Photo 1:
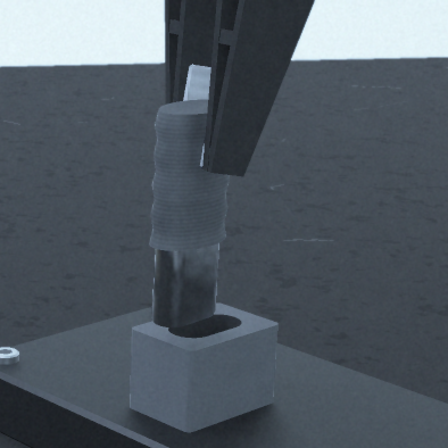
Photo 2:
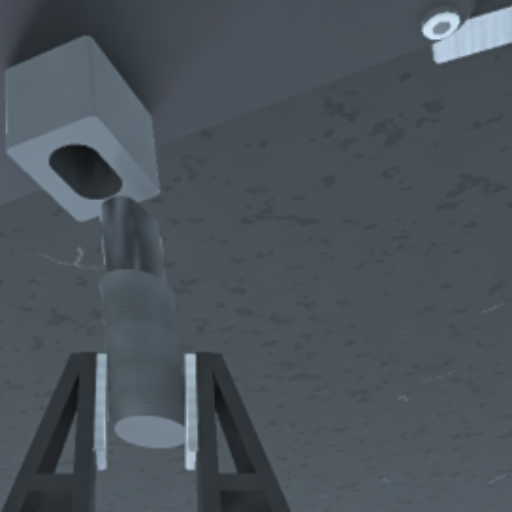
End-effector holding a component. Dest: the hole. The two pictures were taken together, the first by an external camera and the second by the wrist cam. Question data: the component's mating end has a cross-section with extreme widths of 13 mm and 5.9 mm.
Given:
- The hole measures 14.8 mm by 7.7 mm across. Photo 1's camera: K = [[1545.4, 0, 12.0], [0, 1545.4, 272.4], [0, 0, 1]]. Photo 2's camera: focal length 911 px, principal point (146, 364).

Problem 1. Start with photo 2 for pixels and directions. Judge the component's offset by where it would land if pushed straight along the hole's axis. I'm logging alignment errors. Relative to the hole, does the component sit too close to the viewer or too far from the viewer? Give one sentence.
It sits too far from the viewer.

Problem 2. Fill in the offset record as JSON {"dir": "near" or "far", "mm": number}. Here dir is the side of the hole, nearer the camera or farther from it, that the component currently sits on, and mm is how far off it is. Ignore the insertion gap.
{"dir": "far", "mm": 6}

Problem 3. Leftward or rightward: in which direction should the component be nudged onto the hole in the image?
Leftward

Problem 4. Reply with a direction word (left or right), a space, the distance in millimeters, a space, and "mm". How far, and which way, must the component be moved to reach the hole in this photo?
left 6 mm

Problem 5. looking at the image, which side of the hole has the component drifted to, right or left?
right

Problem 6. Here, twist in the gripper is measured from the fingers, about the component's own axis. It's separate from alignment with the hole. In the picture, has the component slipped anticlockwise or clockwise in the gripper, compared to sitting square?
anticlockwise

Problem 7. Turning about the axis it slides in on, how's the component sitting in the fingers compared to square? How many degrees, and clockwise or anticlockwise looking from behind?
29 degrees anticlockwise

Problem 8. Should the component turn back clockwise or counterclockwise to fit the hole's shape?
clockwise

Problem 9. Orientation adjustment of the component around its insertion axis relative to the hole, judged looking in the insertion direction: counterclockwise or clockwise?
clockwise

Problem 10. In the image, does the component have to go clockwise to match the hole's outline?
Yes.
